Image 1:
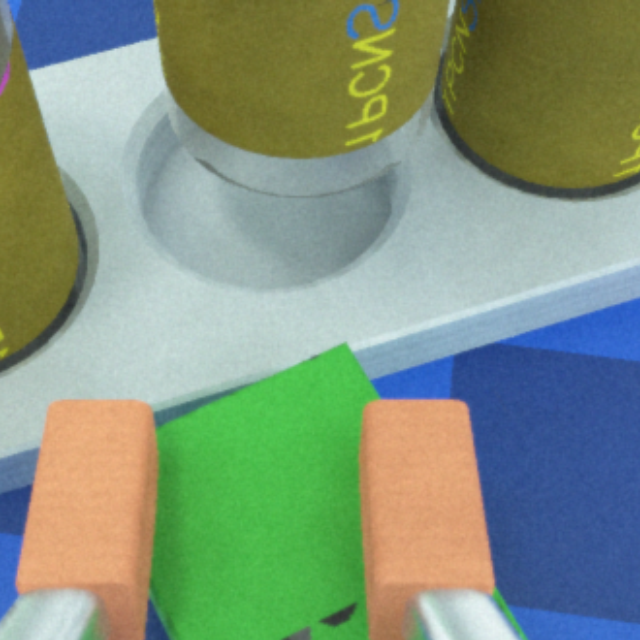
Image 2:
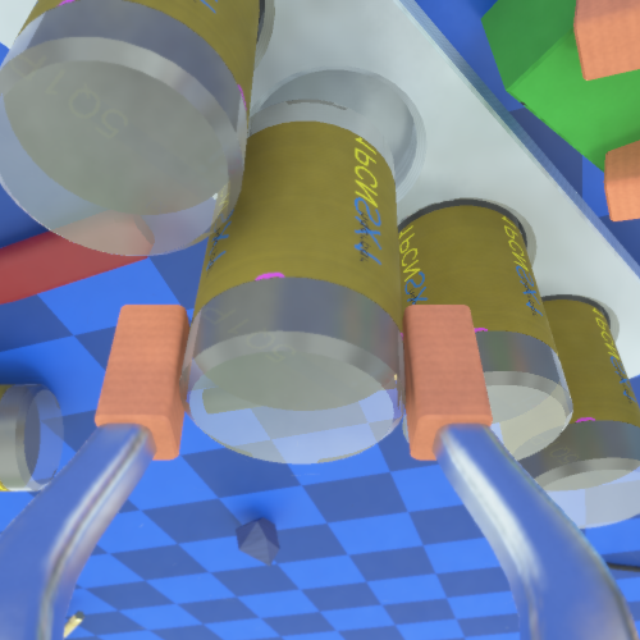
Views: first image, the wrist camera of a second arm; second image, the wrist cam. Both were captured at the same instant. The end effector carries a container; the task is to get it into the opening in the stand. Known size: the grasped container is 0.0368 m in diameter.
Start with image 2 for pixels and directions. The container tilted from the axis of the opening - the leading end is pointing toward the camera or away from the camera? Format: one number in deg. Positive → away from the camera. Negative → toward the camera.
-1

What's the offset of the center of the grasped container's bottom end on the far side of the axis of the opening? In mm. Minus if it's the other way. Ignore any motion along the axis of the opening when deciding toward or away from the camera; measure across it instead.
-2.7

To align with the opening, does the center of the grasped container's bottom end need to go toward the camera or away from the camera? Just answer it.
Away

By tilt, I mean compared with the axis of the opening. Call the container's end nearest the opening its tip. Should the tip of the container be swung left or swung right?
It should be swung left.

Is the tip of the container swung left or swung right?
It's swung right.

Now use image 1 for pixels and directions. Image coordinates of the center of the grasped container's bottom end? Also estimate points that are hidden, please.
(298, 103)

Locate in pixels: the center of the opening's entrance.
(266, 168)

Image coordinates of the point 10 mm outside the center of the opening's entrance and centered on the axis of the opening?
(265, 122)

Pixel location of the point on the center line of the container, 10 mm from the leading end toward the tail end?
(299, 48)

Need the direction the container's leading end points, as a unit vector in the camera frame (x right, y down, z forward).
[0.00, 0.43, 0.90]

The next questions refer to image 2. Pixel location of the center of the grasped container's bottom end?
(309, 170)

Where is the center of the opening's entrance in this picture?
(332, 154)

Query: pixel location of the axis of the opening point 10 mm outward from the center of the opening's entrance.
(333, 181)

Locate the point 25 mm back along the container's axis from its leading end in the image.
(303, 249)

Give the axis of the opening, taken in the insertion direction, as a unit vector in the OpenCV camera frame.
[0.00, -0.77, 0.64]

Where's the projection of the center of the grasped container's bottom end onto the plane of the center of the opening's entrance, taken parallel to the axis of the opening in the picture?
(309, 144)

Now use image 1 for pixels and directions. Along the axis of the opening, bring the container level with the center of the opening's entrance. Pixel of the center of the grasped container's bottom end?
(297, 147)

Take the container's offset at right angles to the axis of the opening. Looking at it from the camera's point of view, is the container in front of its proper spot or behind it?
behind

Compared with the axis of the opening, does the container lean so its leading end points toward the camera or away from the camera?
Toward

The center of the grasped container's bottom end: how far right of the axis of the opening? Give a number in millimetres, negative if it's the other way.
4.6
